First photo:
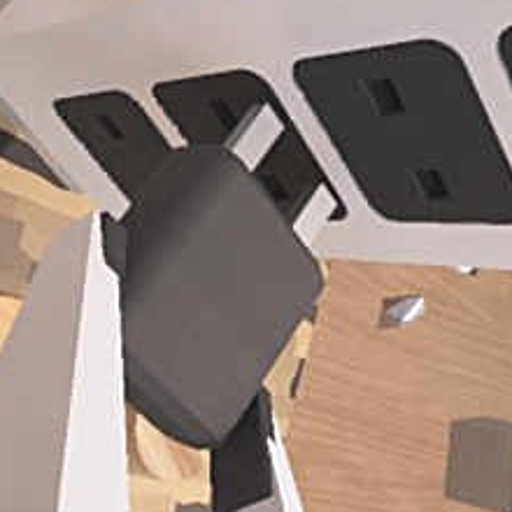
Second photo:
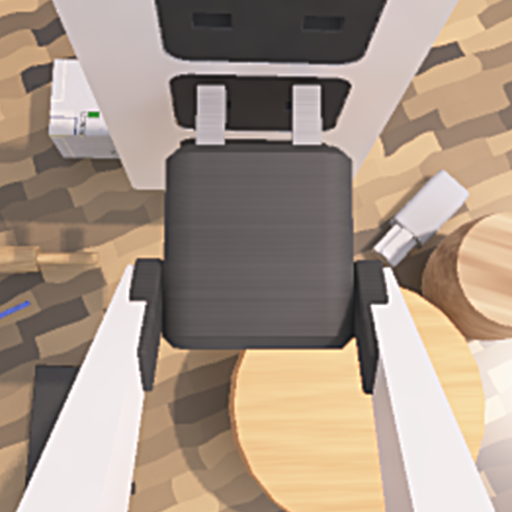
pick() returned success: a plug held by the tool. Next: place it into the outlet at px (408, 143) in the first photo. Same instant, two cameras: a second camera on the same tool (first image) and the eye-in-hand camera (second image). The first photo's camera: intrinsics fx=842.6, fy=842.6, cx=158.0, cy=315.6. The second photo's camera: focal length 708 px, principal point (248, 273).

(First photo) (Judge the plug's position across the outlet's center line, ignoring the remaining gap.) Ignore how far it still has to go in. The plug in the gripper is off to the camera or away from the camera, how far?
Away from the camera, 18.4 mm.
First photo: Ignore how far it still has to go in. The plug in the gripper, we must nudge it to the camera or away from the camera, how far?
To the camera, 18.4 mm.
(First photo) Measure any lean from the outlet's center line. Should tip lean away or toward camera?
away
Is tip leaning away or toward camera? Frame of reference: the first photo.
toward
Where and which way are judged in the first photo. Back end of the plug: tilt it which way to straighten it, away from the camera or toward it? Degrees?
Toward the camera, 2°
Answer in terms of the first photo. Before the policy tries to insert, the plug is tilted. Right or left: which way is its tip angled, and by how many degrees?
Right, 2 degrees
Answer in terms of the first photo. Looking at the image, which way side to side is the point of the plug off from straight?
Right
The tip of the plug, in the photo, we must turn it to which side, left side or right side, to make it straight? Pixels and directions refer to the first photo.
left
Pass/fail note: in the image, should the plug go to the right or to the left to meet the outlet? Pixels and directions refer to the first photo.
To the right
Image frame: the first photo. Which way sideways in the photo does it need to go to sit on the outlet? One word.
right
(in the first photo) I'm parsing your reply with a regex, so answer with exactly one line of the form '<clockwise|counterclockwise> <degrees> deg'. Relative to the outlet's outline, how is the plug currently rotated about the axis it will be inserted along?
counterclockwise 3 deg
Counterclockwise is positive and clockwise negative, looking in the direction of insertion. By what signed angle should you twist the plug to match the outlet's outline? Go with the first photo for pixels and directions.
-3°
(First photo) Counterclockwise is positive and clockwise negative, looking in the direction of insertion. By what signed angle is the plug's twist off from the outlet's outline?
+3°
